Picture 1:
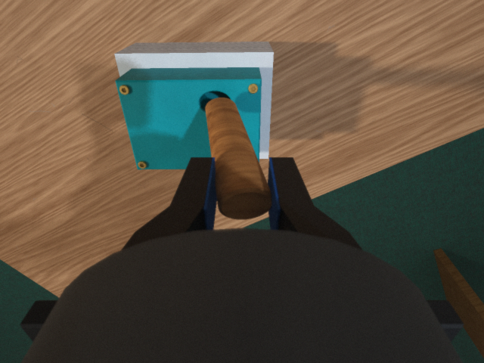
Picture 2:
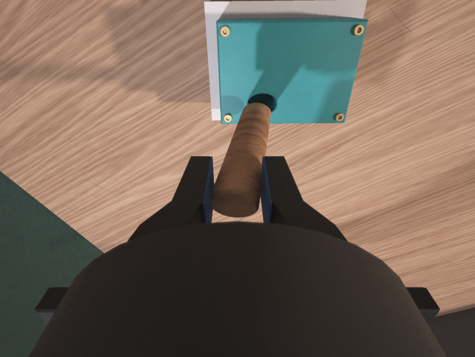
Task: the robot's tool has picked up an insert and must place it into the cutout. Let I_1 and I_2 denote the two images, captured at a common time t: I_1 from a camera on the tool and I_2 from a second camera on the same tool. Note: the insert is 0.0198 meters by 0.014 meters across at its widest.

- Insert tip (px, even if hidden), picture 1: (220,107)
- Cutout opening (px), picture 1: (215,103)
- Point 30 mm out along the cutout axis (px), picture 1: (211,120)
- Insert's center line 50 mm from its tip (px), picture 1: (229,141)
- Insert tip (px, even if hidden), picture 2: (256,112)
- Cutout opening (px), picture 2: (261,104)
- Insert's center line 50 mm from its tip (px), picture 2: (248,144)
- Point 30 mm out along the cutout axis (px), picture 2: (265,119)
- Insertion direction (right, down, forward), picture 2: [0.00, -0.56, 0.83]
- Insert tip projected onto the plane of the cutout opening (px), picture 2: (255,106)
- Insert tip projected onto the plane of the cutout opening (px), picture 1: (221,101)
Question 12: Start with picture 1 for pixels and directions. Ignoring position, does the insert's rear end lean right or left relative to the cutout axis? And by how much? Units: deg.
Right, 8.3°
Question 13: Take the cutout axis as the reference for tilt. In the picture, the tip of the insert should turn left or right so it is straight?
right
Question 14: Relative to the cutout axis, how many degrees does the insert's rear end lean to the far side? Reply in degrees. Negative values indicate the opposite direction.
-2.5
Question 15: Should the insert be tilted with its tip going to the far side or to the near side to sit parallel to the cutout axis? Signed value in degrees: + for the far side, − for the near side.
-2.5
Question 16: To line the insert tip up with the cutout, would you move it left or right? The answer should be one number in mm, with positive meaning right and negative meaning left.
-4.1
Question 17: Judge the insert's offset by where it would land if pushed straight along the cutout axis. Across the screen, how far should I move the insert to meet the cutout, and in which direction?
4.1 mm to the left
